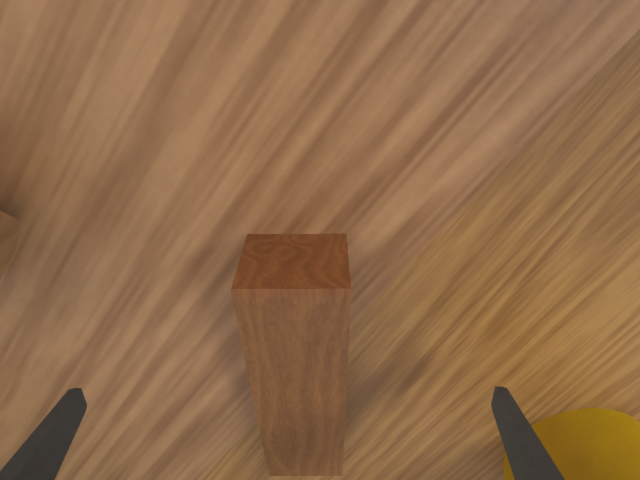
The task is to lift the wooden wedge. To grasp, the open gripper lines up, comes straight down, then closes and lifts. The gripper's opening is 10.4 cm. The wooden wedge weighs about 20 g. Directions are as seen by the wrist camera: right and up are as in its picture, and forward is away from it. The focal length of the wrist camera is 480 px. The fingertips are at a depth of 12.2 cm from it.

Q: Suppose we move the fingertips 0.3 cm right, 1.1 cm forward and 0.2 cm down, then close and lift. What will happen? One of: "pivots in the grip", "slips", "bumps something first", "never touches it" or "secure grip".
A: secure grip

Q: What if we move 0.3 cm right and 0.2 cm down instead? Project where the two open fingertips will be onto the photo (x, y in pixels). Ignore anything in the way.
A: (96, 403) and (505, 402)

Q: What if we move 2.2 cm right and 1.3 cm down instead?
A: (168, 448) and (578, 447)
